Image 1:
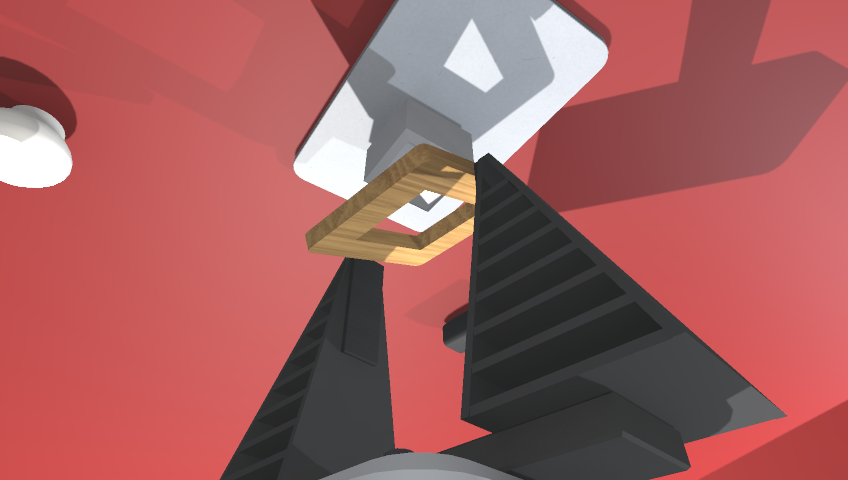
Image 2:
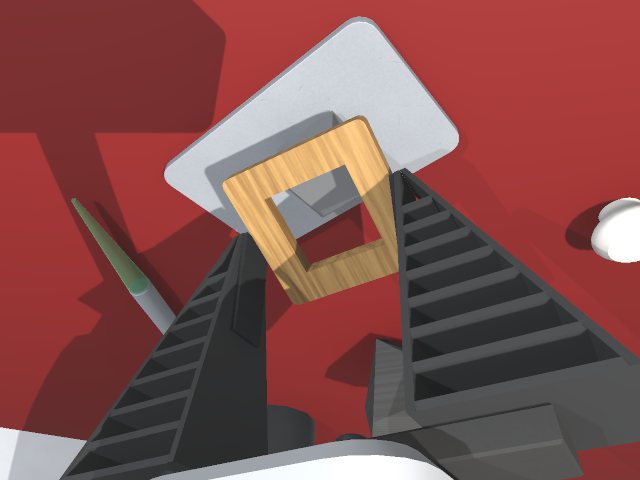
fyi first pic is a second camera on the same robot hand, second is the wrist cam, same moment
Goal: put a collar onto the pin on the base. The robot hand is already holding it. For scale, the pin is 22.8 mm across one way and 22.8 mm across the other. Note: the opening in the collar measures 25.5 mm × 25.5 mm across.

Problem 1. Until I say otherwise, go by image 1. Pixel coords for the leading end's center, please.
(417, 208)
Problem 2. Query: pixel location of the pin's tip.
(418, 178)
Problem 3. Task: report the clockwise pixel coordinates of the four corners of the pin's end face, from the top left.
(408, 141), (464, 171), (426, 210), (372, 184)
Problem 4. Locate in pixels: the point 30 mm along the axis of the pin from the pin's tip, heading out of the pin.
(417, 260)
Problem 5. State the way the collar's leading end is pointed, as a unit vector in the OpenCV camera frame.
[-0.27, -0.88, 0.38]
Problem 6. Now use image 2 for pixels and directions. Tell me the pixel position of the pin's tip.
(327, 186)
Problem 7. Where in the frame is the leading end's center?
(327, 214)
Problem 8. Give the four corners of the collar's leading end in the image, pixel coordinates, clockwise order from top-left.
(225, 177), (364, 112), (430, 252), (298, 297)
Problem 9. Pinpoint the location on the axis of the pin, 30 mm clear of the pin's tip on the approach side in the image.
(327, 264)
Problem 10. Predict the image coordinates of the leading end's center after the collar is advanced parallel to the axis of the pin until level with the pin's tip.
(327, 186)
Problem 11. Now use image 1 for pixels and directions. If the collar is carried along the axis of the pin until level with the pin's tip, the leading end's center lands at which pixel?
(418, 178)
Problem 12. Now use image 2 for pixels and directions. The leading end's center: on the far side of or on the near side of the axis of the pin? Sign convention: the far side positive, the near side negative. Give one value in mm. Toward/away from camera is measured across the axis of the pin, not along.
0.0
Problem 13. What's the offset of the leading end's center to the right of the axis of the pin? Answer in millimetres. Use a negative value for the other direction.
0.0
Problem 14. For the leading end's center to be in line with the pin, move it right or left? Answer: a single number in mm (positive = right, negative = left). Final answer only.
0.0
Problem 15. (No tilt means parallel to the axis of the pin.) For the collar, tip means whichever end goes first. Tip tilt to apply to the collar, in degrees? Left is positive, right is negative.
+10°
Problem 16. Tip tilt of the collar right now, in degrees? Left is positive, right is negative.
-10°
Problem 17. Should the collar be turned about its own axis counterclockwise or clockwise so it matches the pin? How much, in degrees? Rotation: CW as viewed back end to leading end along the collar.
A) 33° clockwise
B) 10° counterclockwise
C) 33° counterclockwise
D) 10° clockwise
B
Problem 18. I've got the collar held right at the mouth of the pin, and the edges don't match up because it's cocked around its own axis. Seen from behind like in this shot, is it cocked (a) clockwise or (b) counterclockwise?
a
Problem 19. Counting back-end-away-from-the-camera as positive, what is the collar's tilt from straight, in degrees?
-22 degrees
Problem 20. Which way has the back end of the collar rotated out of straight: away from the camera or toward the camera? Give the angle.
Toward the camera, 22°
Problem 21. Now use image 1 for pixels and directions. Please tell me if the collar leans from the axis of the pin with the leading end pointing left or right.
left
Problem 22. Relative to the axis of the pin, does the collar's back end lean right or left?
right
